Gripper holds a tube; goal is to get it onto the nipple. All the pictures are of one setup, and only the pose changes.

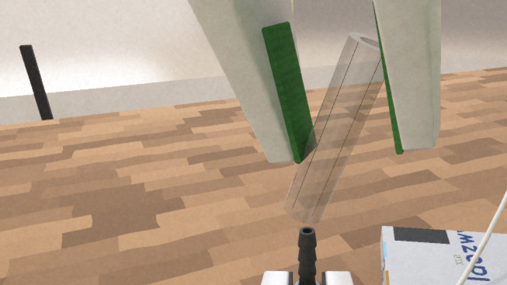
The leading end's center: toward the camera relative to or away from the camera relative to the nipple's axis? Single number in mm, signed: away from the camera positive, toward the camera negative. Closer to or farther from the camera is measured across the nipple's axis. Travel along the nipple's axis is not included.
0
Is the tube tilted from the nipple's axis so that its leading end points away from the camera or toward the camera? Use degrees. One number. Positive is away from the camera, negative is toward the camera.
+6.6
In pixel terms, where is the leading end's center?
x=302, y=211
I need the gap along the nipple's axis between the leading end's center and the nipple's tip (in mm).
5 mm

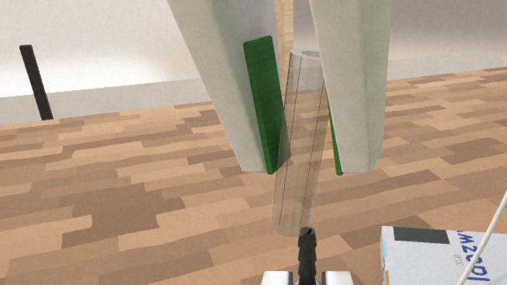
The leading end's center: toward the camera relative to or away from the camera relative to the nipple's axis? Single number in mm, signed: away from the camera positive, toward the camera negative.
+1
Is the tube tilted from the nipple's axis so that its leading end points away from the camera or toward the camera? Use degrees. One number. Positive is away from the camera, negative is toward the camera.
+3.0
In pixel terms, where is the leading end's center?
x=289, y=226
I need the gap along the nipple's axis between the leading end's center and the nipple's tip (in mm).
1 mm

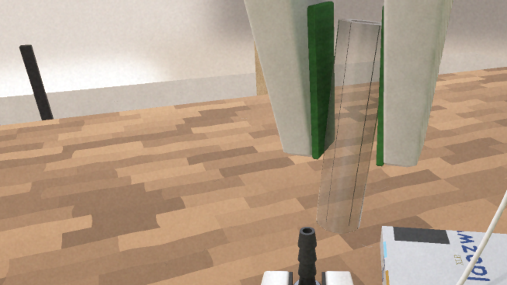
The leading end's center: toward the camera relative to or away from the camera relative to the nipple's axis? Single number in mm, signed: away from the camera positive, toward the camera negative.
-7
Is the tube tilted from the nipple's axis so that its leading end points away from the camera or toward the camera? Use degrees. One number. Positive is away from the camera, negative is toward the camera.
-1.2
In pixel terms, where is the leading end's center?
x=337, y=222
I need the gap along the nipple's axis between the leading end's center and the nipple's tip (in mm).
7 mm

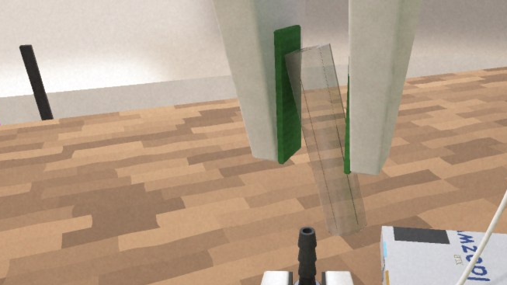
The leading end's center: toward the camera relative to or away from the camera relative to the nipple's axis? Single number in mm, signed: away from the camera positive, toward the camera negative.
-1
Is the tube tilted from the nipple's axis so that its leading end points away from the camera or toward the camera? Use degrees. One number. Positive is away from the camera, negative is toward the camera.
-3.7
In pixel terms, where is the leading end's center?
x=347, y=226
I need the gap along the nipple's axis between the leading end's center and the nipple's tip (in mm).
2 mm

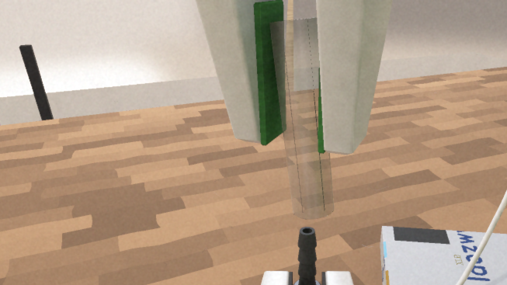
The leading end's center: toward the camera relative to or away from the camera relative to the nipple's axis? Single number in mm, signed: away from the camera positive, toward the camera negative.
-2
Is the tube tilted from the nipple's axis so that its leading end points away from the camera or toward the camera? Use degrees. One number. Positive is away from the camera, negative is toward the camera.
-4.2
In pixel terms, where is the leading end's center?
x=313, y=210
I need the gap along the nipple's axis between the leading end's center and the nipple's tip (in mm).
7 mm

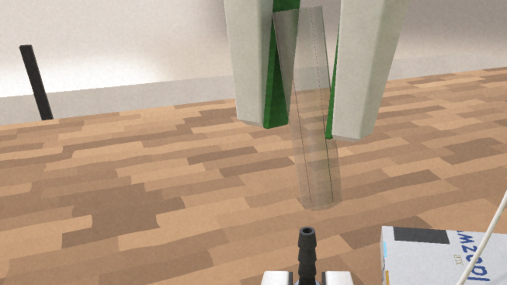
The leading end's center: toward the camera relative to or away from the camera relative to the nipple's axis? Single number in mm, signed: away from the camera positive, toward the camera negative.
-1
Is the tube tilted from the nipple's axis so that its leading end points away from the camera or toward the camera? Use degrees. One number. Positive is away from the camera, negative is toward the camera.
-2.4
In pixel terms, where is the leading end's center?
x=322, y=201
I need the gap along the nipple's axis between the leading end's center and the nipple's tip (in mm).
9 mm
